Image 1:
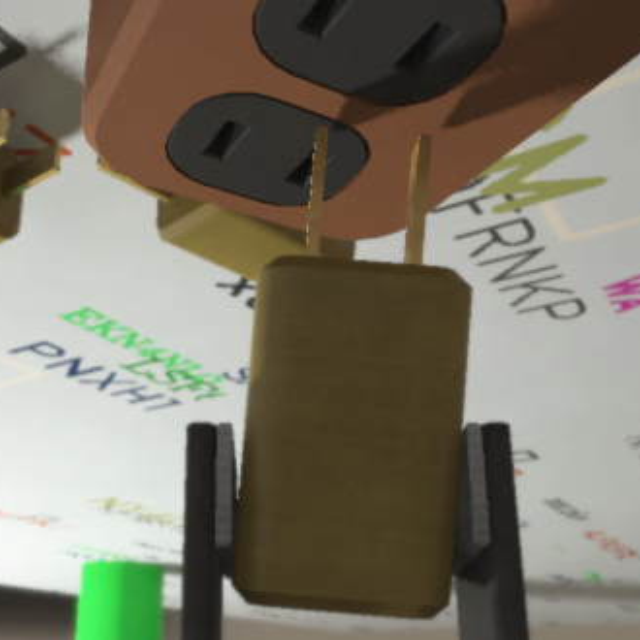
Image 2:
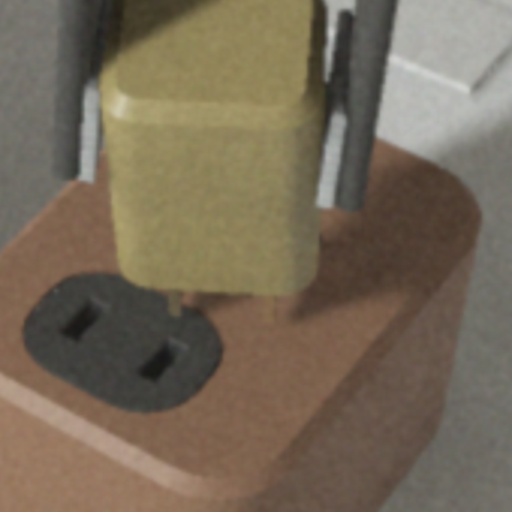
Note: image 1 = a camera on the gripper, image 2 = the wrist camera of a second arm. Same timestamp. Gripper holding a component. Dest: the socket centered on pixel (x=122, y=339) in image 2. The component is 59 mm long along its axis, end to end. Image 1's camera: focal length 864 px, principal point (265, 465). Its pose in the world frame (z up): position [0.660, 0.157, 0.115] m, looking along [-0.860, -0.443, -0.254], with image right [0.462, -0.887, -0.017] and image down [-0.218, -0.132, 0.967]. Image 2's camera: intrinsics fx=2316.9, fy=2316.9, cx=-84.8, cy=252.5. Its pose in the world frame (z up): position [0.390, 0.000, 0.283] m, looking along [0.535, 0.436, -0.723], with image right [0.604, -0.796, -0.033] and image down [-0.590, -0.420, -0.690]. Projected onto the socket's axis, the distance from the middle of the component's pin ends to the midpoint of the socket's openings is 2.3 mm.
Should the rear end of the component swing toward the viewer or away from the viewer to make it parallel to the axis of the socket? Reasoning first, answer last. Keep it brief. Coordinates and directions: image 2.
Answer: If it were straight, the component would be seen about 43° from end-on
It's seen about 31° from end-on
Its rear end leans 43 - 31 = 12° toward the viewer, so its leading end points away from the viewer
So: away
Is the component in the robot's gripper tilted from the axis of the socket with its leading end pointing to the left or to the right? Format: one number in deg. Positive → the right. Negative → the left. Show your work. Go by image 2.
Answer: Leading end at (224, 300)
50 mm back along its center line: (215, 84)
If it were straight, that would be at (250, 22)
The difference has a component of 30.9 px to the left
At about 8.4 px/mm, that's 30.9 / 8.4 = 3.7 mm
Its rear end leans asin(3.7 / 50) = 4° that way, so its leading end points to the right
So: +4
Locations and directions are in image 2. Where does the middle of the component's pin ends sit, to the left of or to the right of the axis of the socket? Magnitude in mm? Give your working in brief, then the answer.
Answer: Leading end at (224, 300), socket at (122, 339)
Gap along the axis ≈ 2.3 mm
Pushed straight in, it lands at (222, 311)
Its miss has a component of 98.0 px to the right
Scale that way ≈ 7.35 px/mm
Offset = 98.0 / 7.35 = 13.3 mm
So: 13.3 mm right
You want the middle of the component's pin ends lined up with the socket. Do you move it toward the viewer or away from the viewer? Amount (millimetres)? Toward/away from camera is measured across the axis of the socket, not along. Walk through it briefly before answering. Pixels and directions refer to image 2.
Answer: Image 2: leading end at (224, 300), socket at (122, 339)
Image 1: leading end at (371, 139), socket at (268, 155)
Let g be the gap along the axis, d the offset away from image 2's camera, and s the offset to the right in image 2
s ≈ 13.3 mm
In image 2 it looks 6.1 mm out along the axis: 0.66 g + 0.75 d - 0.02 s = 6.1
In image 1 it looks -2.2 mm out along the axis: 0.82 g - 0.56 d - 0.03 s = -2.2
Solving: g = 2.2 mm, d = 6.5 mm
So: 6.5 mm toward
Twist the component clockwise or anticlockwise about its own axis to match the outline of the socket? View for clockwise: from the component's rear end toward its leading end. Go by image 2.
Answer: clockwise
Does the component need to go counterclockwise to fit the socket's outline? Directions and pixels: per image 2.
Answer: No
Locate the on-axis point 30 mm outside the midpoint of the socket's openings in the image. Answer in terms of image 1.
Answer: (264, 363)
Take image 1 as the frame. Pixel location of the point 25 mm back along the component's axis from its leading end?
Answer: (356, 335)
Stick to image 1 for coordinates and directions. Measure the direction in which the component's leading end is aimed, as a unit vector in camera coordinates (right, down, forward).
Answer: [0.08, -1.00, 0.05]
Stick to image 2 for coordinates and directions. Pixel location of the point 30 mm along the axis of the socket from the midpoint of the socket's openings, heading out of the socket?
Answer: (130, 182)
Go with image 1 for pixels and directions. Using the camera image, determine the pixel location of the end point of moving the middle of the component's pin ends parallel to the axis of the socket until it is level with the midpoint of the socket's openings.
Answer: (371, 123)
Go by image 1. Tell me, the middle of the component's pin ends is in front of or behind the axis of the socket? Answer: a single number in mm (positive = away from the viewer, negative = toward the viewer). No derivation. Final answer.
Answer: -6.3
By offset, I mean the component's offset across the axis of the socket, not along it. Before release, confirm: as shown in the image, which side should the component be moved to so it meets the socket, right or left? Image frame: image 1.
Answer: Left
